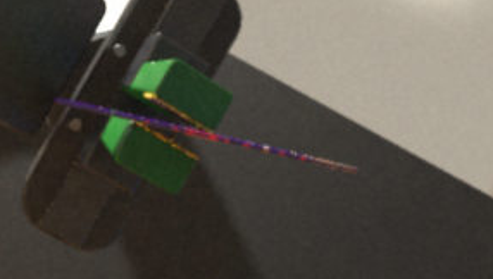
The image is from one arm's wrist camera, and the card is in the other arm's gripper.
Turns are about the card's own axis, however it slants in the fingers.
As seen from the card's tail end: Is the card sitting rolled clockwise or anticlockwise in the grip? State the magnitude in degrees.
Clockwise, 18°
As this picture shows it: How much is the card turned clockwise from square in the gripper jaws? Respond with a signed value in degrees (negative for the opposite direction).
-18
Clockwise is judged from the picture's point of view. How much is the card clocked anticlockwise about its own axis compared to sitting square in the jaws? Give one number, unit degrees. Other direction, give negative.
18
